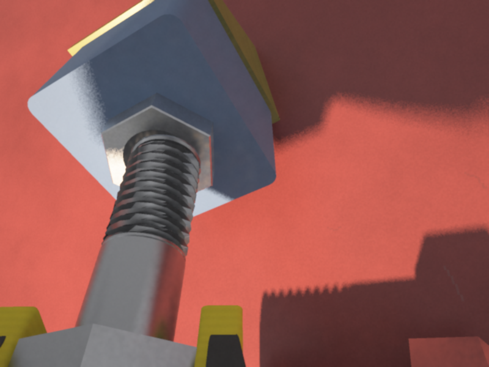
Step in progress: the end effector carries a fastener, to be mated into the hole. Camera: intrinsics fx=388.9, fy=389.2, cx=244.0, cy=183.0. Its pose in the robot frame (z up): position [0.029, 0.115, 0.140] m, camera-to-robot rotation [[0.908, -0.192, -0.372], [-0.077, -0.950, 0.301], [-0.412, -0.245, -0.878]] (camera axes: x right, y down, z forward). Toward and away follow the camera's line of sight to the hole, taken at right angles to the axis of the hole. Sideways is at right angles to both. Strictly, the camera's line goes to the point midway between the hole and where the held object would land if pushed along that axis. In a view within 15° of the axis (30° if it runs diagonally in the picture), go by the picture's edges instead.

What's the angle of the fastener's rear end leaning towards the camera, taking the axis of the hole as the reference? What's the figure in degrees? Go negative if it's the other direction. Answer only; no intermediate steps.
-11
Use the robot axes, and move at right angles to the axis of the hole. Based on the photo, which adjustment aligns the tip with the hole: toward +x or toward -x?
-x
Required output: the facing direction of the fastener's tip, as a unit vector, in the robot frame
[-0.06, 0.91, -0.40]
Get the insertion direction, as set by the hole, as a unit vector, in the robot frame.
[-0.16, 0.82, -0.55]
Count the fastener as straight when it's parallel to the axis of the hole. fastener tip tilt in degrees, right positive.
-3
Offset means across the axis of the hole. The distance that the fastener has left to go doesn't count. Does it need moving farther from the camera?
Yes.
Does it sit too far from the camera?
No.
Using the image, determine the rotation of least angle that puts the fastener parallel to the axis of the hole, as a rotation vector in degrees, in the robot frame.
[-10, 2, 6]
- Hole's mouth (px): (159, 161)
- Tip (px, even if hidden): (167, 158)
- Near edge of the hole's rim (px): (168, 132)
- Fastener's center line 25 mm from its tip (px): (149, 233)
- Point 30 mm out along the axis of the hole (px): (134, 235)
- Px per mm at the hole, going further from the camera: 2.8
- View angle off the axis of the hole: 37 degrees
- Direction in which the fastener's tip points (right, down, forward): [0.04, -0.76, 0.65]
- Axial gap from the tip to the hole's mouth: 2.4 mm
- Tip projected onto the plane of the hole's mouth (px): (168, 153)
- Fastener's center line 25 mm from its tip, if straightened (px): (148, 219)
